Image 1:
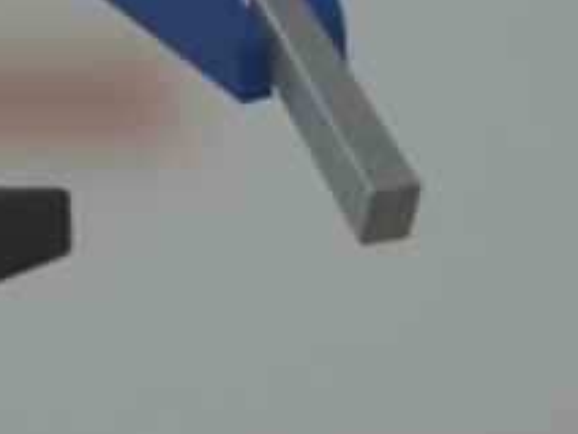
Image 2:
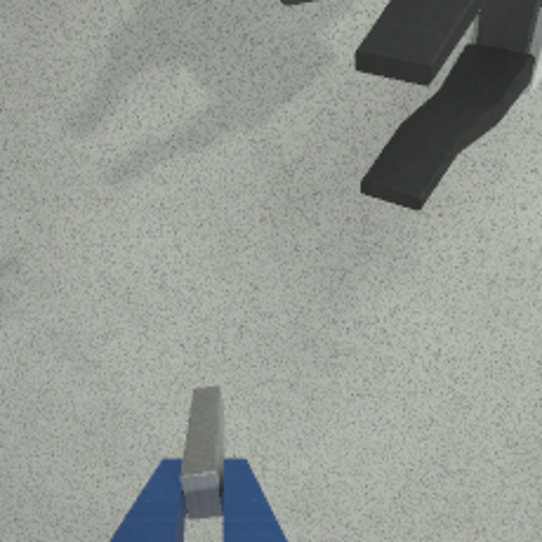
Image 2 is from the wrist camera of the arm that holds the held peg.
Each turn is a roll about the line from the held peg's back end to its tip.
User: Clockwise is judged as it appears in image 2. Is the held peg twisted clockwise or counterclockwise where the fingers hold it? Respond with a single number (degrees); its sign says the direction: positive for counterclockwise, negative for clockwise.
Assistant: 8

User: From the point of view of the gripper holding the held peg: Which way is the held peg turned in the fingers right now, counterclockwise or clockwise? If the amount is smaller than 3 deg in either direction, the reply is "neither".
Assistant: counterclockwise
